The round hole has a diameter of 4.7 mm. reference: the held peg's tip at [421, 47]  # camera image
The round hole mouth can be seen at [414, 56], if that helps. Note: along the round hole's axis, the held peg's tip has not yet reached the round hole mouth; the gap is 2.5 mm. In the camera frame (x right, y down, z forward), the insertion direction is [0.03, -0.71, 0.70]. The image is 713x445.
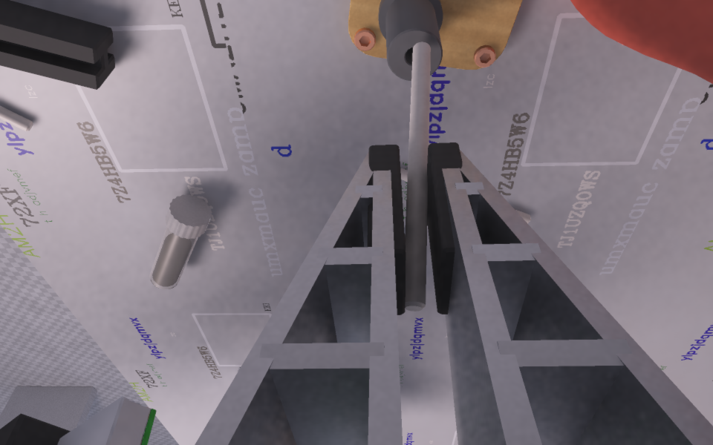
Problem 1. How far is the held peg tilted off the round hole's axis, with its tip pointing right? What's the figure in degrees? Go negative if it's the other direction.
6.3

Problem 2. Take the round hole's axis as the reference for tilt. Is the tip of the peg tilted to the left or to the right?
The tip is tilted to the right.

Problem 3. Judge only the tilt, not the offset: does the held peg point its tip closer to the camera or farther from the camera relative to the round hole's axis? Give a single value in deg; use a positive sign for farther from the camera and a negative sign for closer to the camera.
-15.5

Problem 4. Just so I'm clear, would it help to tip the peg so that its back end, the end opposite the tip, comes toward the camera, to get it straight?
Yes

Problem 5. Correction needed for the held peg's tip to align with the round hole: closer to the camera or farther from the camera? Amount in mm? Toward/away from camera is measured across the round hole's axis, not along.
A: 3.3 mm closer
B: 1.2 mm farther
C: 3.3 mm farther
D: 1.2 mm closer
C

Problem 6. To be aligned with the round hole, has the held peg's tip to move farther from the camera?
Yes

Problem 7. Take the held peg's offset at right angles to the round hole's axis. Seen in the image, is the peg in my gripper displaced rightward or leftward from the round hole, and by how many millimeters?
Rightward, 2.0 mm

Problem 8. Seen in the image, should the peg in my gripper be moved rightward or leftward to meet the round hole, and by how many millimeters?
Leftward, 2.0 mm

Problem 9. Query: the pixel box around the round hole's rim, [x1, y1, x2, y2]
[405, 47, 424, 65]

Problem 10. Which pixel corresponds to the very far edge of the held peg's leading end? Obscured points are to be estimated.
[422, 52]

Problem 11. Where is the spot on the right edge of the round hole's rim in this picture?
[424, 54]

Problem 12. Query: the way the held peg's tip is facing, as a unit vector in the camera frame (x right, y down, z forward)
[0.08, -0.88, 0.47]

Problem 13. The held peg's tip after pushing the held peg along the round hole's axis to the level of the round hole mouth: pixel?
[421, 42]

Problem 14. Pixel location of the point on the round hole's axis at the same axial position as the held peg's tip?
[415, 61]
